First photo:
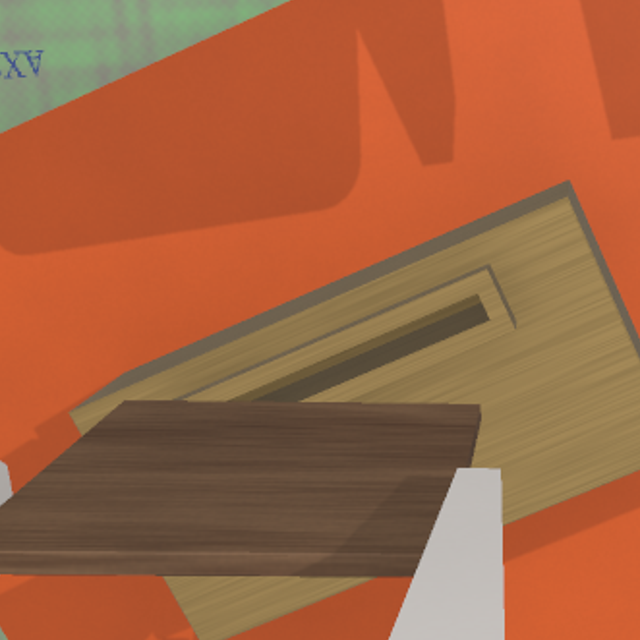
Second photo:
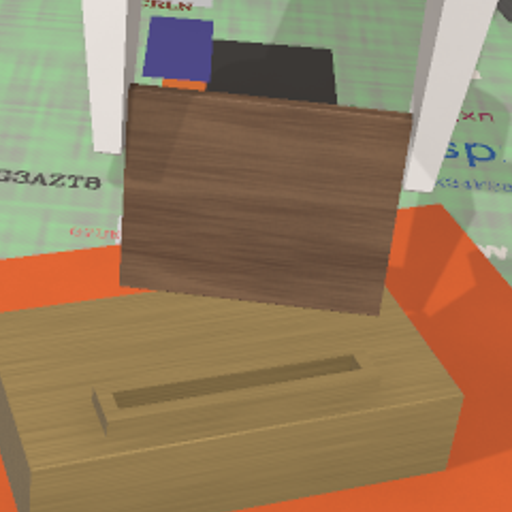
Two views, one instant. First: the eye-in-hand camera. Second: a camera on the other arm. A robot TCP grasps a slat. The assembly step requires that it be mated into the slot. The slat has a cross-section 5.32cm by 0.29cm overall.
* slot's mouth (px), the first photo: [338, 369]
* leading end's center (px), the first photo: [304, 410]
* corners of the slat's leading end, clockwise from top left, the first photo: [125, 399], [481, 403], [481, 421], [126, 417]
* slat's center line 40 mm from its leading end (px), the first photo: [215, 540]
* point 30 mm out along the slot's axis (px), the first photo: [289, 433]
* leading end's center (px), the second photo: [248, 297]
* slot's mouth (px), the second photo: [239, 380]
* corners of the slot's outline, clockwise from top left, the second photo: [111, 392], [352, 354], [362, 369], [118, 409]
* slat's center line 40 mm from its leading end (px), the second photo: [267, 126]
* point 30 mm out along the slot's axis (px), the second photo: [253, 267]
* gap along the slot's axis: 23 mm
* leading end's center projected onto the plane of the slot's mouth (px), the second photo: [237, 383]
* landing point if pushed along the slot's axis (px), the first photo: [339, 364]

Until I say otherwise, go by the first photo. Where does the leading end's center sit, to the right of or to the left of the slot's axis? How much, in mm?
0 mm

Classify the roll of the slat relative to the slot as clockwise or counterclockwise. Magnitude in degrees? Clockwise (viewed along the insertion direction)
clockwise, 25°

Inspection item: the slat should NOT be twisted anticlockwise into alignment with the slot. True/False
False

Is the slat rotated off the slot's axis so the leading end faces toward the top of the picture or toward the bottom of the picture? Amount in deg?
up, 1°

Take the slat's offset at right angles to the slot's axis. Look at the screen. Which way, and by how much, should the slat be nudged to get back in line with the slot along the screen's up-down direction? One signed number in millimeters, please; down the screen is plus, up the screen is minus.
+1 mm

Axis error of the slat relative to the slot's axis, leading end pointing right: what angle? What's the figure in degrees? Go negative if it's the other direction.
-1

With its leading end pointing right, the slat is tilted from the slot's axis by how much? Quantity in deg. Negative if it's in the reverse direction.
-1
